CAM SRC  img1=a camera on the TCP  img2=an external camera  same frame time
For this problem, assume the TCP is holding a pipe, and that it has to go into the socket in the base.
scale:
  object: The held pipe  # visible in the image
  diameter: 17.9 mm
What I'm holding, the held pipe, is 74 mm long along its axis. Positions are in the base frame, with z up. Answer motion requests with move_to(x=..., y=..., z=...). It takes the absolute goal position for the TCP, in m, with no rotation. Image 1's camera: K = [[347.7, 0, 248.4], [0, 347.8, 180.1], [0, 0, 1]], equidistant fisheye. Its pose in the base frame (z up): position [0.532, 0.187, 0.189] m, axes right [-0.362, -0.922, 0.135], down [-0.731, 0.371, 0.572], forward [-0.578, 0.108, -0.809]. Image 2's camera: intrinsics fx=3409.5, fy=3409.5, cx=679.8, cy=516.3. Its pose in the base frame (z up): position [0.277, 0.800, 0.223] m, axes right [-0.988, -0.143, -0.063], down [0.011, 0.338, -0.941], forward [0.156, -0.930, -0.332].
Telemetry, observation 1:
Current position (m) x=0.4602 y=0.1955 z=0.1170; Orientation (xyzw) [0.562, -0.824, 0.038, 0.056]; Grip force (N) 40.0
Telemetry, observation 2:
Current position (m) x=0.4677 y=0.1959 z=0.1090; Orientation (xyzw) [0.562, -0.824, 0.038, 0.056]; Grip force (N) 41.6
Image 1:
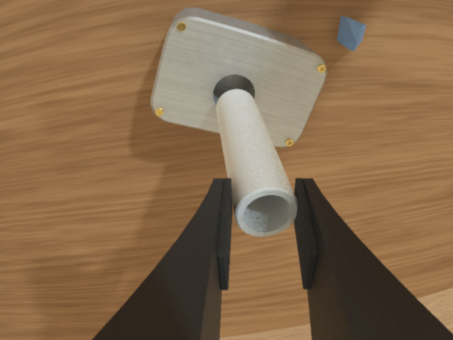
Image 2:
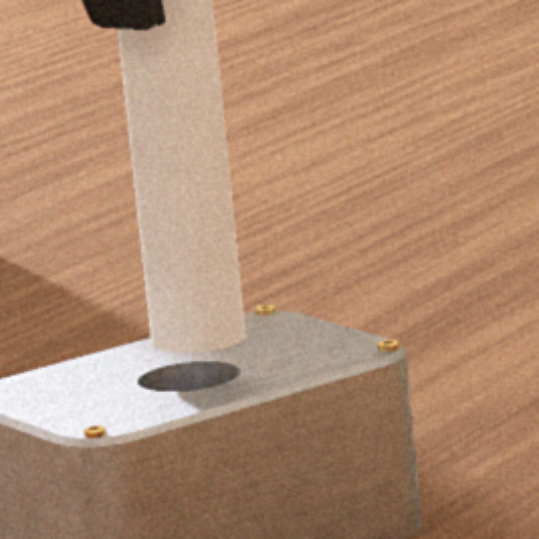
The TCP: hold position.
move_to(x=0.4677, y=0.1959, z=0.1090)
